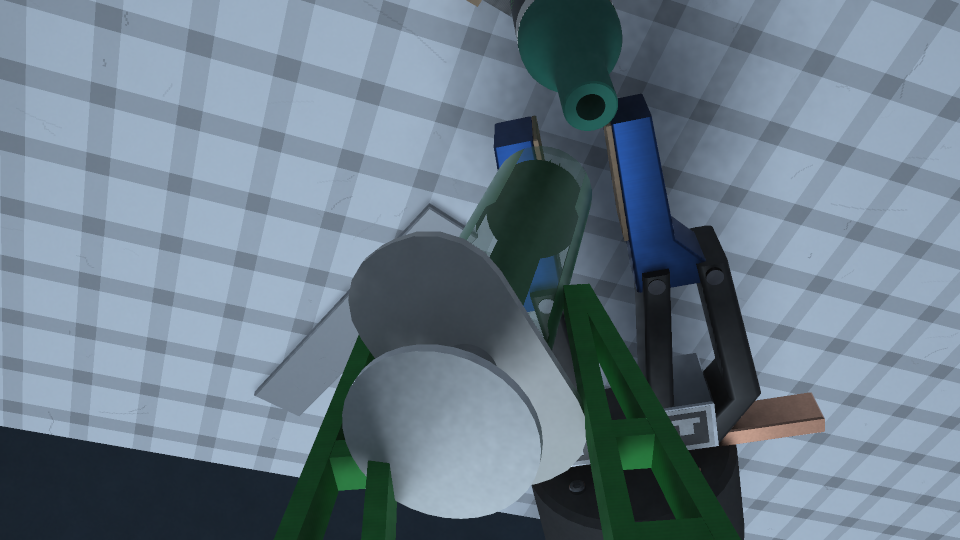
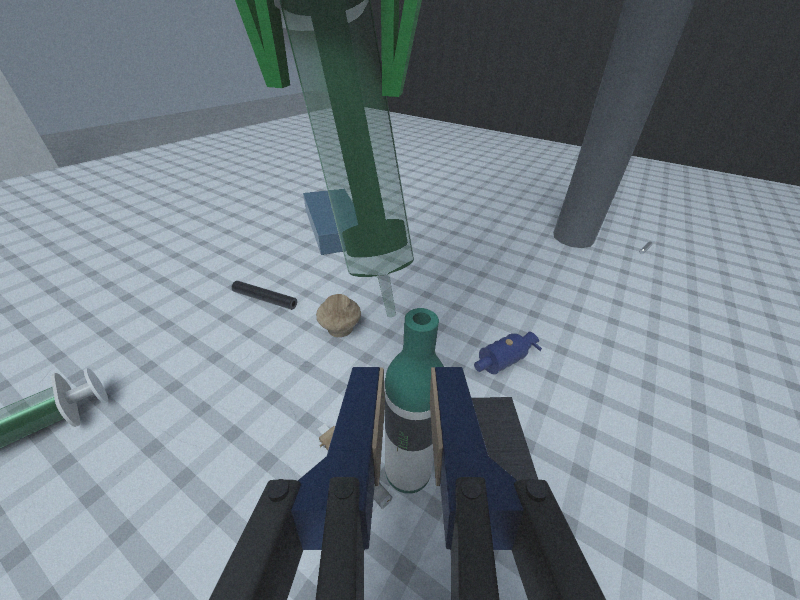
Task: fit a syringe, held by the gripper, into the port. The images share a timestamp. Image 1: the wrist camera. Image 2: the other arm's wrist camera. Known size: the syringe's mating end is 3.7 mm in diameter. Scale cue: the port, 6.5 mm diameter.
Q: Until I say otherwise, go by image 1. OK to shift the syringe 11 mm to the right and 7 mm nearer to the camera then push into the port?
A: No. Tilt the syringe's tail end 11° to the right and 16° further from the camera, pivoting on its tip. Then make that move, and push it straight in.

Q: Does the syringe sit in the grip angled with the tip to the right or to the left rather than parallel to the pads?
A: right
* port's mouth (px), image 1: (590, 107)
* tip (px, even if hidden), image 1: (553, 165)
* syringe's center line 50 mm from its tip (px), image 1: (512, 263)
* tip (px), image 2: (391, 315)
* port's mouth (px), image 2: (421, 318)
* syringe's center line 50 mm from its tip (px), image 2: (356, 147)
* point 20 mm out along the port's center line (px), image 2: (425, 272)
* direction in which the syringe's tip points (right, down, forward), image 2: [0.17, 0.90, 0.40]
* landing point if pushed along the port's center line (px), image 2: (391, 333)
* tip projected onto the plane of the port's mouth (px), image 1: (549, 146)

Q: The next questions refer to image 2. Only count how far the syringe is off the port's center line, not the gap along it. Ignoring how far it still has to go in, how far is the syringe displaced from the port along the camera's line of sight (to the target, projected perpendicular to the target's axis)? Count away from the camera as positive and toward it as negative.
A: -8 mm

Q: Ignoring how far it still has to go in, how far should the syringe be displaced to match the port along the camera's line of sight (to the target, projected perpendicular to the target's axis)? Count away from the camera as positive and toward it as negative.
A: +8 mm
